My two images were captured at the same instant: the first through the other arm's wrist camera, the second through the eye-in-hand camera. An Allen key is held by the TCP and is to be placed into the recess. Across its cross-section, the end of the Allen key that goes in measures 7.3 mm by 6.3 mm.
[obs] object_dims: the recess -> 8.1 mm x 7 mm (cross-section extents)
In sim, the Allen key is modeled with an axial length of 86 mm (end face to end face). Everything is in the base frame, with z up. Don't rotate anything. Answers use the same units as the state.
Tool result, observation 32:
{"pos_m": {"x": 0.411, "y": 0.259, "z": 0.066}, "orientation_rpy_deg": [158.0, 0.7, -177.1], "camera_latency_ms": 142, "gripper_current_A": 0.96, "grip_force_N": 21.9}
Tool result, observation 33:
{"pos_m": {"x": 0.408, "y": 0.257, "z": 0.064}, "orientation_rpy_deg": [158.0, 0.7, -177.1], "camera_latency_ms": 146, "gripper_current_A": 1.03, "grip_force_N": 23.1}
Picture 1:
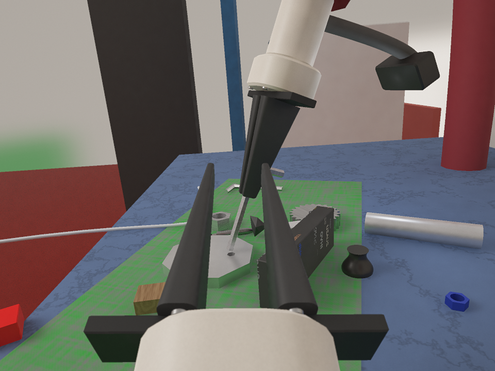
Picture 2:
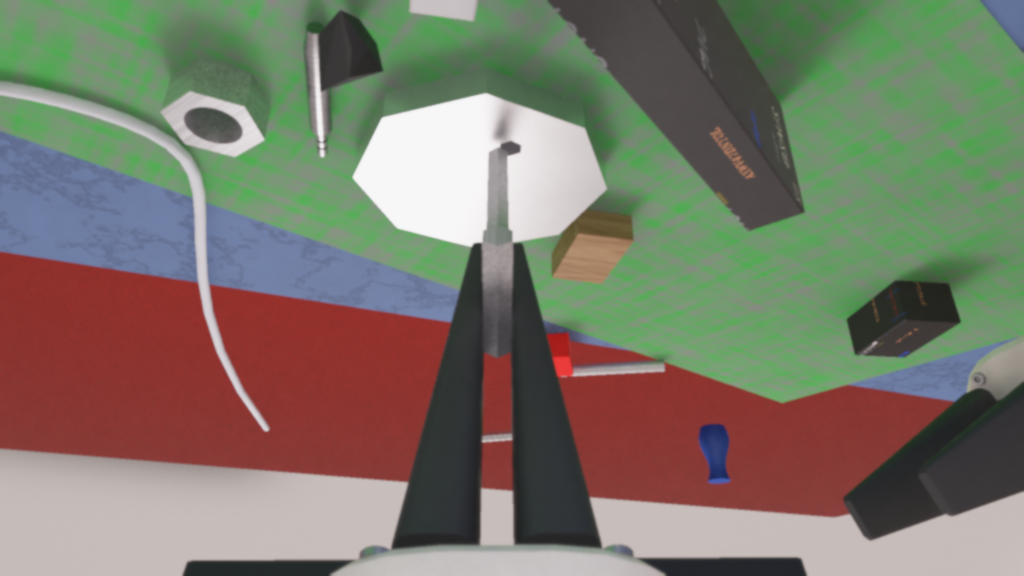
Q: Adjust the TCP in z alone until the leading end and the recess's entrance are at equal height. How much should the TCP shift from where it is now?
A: {"x": 0.000, "y": 0.000, "z": -0.003}
